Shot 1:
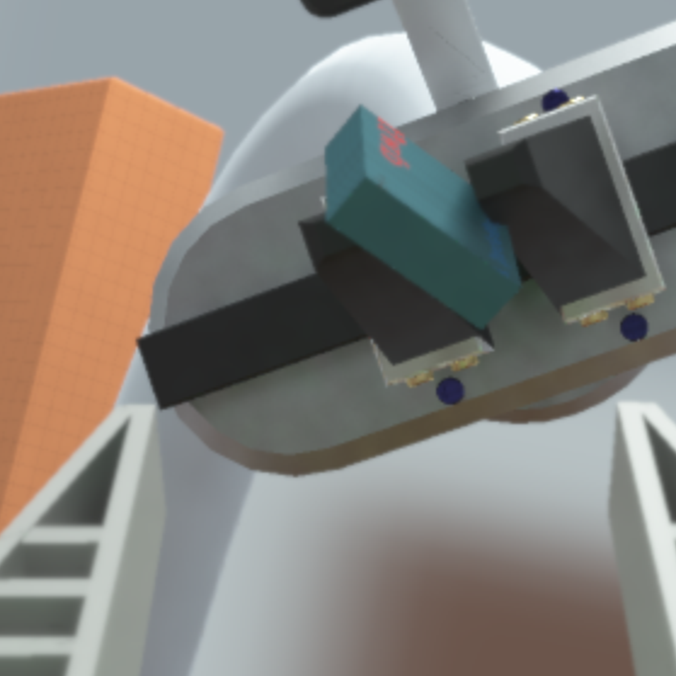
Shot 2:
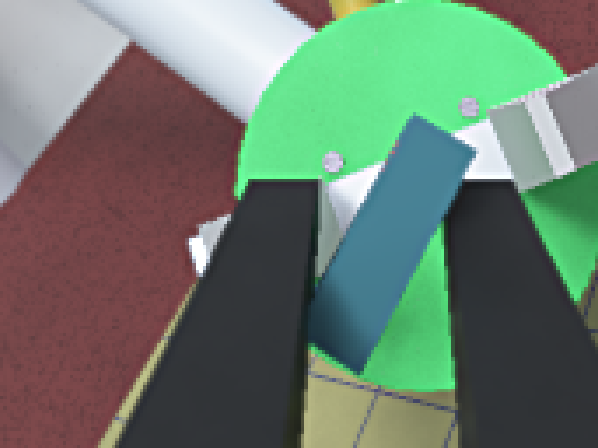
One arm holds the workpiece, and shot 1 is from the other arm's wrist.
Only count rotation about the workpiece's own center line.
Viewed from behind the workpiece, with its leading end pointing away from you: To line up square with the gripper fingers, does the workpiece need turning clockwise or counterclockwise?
Counterclockwise
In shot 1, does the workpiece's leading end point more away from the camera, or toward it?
Toward
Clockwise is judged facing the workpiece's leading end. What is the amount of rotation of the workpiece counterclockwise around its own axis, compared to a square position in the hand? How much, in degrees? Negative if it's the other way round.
30
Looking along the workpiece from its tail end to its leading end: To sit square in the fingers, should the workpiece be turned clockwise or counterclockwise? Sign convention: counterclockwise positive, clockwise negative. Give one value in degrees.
30
